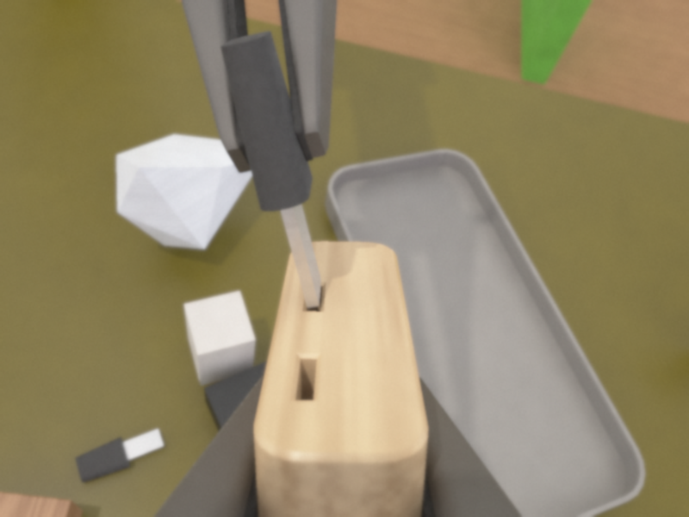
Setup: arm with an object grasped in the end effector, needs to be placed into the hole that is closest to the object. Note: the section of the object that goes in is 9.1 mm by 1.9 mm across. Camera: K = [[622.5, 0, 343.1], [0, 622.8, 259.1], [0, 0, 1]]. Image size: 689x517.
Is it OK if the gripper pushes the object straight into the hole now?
Not yet. Tilt the object's rear end 13° to the right, pivoting on its tip. Then guide it straight in.

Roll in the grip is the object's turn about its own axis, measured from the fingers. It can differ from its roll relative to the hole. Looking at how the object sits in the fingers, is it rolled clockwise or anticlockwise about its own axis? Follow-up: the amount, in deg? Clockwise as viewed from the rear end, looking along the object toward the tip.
0°

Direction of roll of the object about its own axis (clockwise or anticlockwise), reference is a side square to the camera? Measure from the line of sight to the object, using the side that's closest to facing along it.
Clockwise

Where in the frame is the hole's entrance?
[314, 295]

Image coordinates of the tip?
[314, 294]

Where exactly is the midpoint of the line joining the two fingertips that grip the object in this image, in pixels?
[277, 153]

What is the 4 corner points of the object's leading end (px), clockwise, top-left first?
[310, 283], [321, 281], [319, 306], [307, 308]

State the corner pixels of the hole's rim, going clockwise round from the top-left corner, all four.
[309, 282], [322, 283], [320, 310], [306, 309]

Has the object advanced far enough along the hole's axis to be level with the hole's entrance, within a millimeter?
Yes

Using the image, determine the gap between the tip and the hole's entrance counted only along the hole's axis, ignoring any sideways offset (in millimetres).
0.3 mm

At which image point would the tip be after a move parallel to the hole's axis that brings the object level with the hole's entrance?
[314, 296]

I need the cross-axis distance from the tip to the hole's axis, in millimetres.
0.1 mm
